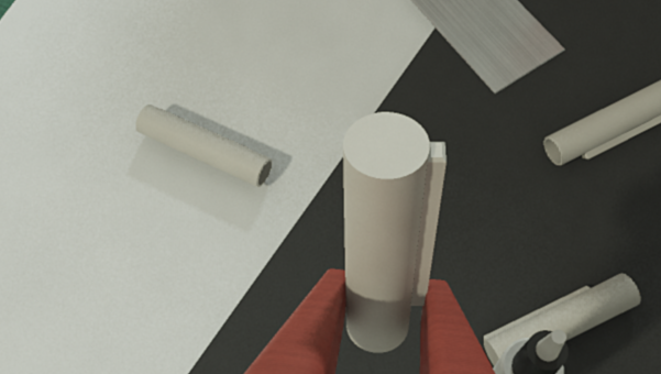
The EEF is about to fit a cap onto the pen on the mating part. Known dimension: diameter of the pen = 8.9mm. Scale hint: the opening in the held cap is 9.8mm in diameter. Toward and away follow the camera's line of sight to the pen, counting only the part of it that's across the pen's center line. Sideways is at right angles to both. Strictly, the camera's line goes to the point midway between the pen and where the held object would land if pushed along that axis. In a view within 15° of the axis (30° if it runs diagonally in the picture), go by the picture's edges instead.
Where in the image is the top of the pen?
(558, 336)
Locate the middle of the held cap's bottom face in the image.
(377, 324)
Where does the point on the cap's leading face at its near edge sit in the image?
(363, 350)
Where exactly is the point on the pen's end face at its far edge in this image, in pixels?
(561, 330)
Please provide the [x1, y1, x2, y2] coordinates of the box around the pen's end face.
[551, 329, 566, 343]
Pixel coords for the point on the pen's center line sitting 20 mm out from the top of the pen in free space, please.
(585, 305)
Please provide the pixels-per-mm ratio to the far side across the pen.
5.1
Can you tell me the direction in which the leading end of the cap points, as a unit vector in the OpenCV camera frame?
[0.03, 0.59, 0.81]
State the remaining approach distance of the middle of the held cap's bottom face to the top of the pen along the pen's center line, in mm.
1 mm
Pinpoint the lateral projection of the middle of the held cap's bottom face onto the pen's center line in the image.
(560, 334)
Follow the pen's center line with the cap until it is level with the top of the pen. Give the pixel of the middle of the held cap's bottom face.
(377, 326)
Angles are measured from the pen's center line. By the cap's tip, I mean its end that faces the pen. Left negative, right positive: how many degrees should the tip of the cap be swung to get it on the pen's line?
-4.5°
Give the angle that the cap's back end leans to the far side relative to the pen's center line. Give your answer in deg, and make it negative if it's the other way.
10.7
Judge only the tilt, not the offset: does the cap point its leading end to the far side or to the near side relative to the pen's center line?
near side
